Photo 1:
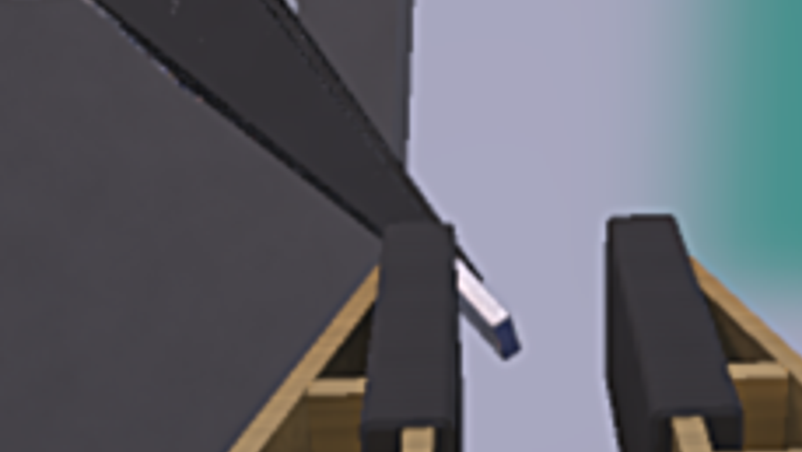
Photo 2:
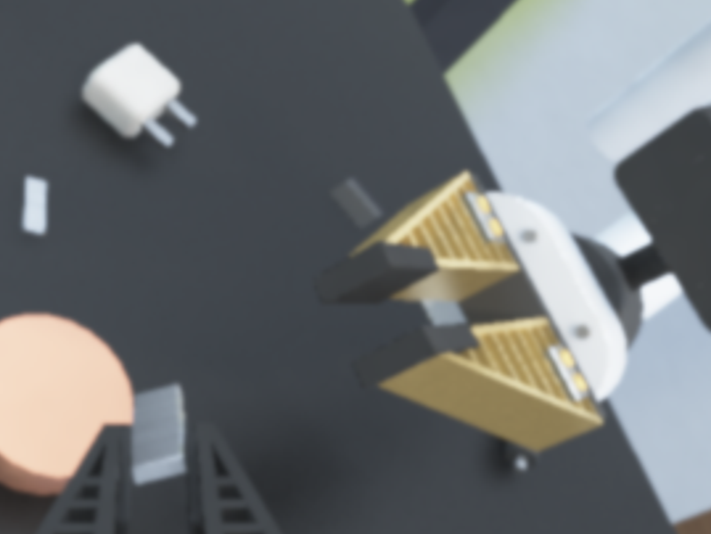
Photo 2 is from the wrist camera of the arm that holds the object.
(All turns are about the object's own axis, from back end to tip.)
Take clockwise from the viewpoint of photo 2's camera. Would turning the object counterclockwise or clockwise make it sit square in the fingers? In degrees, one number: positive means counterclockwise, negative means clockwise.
-15
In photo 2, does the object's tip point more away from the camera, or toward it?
away
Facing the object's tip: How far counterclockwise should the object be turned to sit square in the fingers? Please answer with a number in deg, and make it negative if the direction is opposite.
15
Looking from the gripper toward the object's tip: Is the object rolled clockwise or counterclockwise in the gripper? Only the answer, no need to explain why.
counterclockwise
